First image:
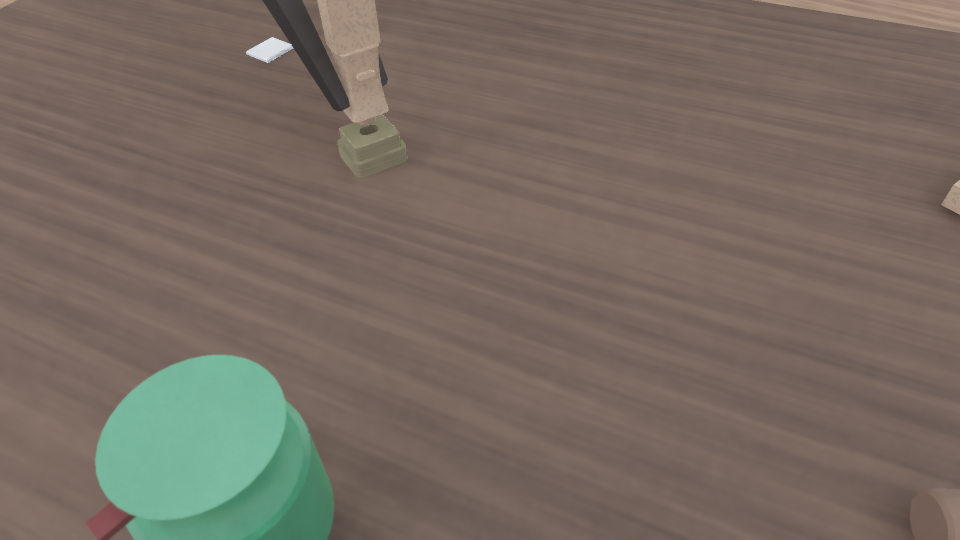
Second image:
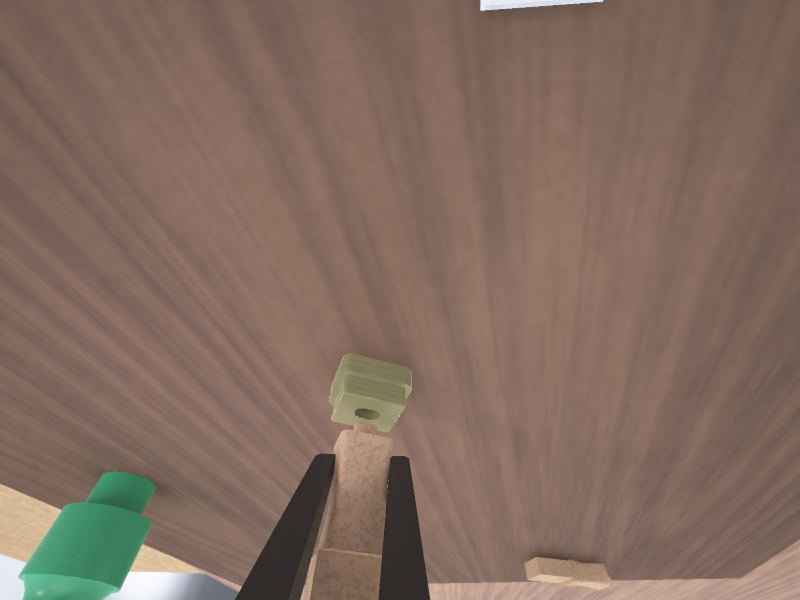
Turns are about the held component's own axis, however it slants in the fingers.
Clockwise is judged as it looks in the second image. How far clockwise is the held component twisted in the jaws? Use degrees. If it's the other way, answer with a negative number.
+20
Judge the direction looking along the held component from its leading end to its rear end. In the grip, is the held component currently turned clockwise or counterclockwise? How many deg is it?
counterclockwise, 20°
